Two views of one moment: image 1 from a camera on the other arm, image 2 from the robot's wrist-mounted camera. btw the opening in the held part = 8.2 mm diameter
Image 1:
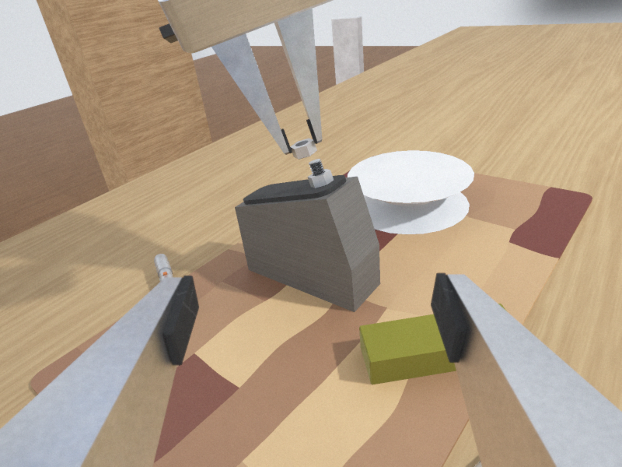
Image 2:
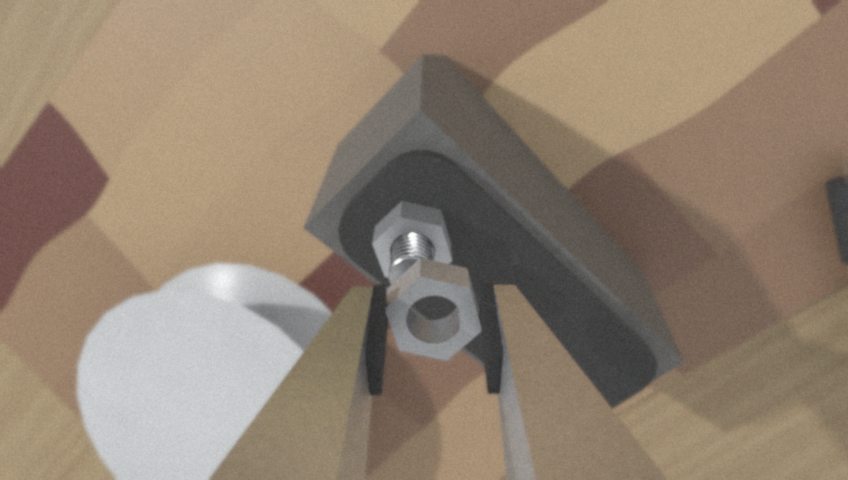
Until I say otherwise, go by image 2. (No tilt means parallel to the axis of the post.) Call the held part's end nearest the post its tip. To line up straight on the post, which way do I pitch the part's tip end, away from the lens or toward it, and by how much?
Toward the lens, 7°
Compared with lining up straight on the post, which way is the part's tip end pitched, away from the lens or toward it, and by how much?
Away from the lens, 7°
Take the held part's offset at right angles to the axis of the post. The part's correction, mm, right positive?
-3.7 mm
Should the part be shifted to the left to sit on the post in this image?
Yes
